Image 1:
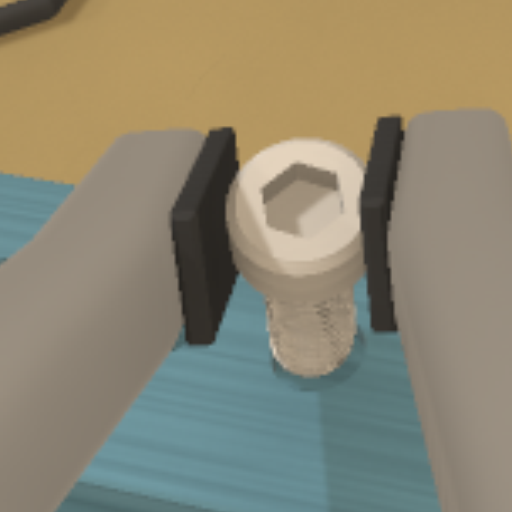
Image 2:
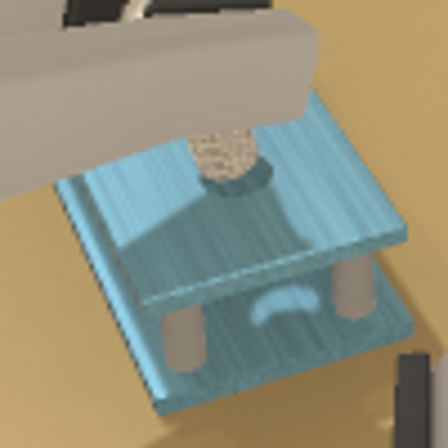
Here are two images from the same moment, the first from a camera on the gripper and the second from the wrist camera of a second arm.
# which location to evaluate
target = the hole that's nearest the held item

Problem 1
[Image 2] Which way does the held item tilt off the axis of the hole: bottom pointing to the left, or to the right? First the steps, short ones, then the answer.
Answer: Bottom at (227, 156)
10 mm back along its center line: (208, 104)
If it were straight, that would be at (219, 88)
The difference has a component of 13.0 px to the left
At about 8.47 px/mm, that's 13.0 / 8.47 = 1.5 mm
Its tail end leans asin(1.5 / 10) = 9° that way, so its bottom points to the right
Final answer: Right
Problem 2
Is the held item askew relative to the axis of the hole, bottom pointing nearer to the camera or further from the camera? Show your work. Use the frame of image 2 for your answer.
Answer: If it were straight, the held item would be seen about 55° from end-on
It's seen about 41° from end-on
Its tail end leans 55 - 41 = 14° nearer to the camera, so its bottom points further from the camera
Final answer: Further
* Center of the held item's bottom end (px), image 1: (312, 338)
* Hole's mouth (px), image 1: (318, 351)
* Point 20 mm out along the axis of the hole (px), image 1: (286, 207)
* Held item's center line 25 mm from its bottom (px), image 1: (303, 212)
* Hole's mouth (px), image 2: (236, 174)
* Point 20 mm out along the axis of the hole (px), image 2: (220, 38)
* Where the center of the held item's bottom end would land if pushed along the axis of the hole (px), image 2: (230, 177)
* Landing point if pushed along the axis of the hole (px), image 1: (317, 359)
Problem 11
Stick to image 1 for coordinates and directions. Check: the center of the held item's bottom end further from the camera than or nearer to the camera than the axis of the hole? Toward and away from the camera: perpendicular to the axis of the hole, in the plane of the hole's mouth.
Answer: Nearer
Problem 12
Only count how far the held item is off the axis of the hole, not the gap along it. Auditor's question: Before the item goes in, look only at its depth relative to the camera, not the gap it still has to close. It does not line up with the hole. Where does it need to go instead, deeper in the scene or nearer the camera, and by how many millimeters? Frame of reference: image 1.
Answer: Deeper in the scene, 0.9 mm
